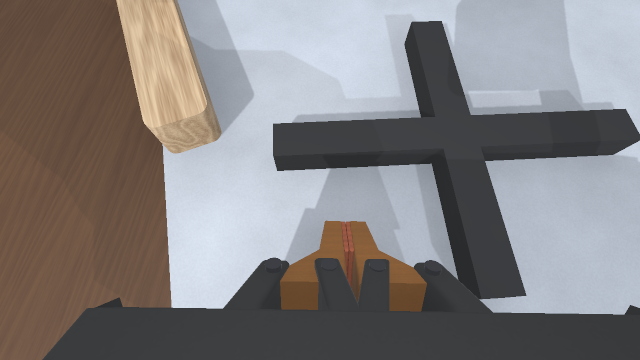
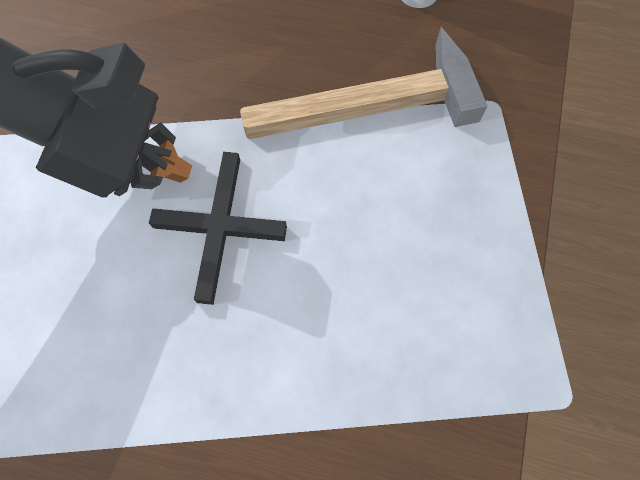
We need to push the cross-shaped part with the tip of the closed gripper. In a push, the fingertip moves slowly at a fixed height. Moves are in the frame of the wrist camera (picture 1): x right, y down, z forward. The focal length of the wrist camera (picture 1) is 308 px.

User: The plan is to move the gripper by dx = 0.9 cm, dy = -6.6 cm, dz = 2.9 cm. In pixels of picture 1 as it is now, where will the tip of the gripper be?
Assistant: [359, 84]

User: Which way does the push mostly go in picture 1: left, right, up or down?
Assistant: up

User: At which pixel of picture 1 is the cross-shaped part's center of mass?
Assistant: [450, 140]

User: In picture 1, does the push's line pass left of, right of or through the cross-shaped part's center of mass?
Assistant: Left of it

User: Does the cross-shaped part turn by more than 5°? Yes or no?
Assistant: Yes

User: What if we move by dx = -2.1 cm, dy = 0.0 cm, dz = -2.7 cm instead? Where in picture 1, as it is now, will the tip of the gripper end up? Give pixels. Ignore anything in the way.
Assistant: [275, 261]
